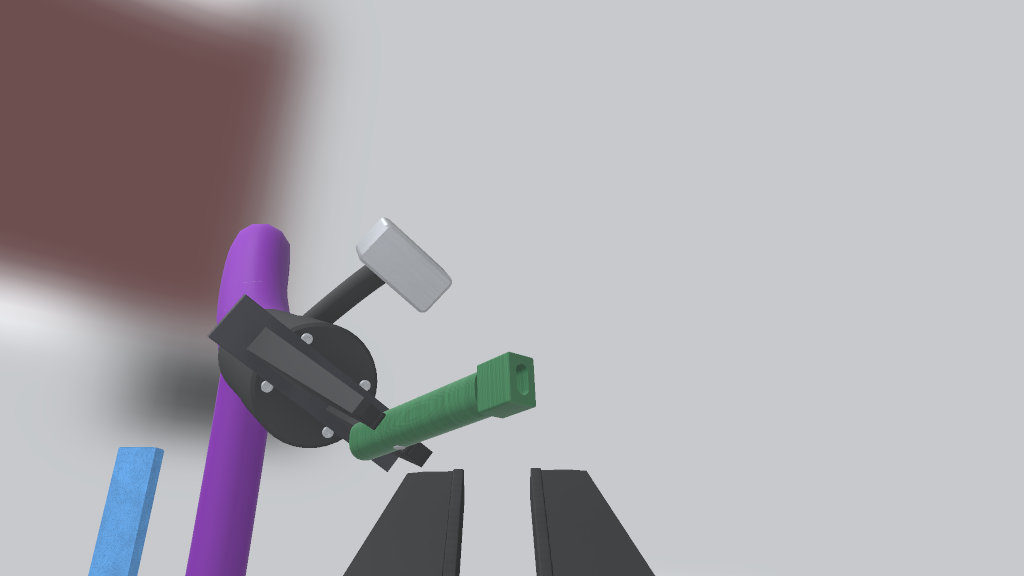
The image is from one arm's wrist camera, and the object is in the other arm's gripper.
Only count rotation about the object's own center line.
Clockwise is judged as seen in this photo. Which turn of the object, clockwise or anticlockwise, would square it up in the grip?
clockwise
